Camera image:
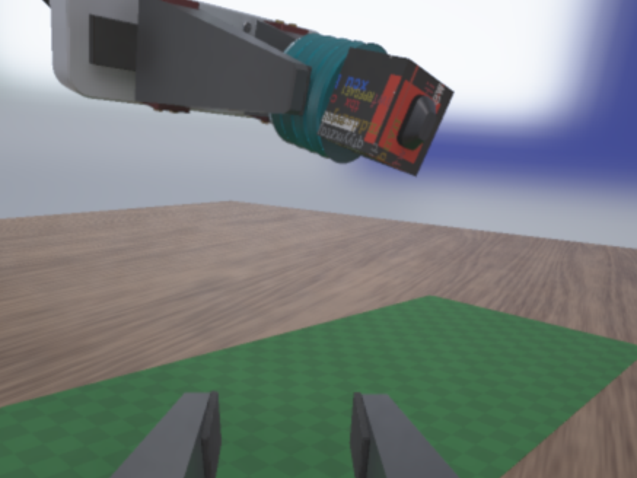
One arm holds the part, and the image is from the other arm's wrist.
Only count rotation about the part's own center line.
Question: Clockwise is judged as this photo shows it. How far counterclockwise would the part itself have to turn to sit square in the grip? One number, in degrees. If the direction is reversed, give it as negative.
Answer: 13
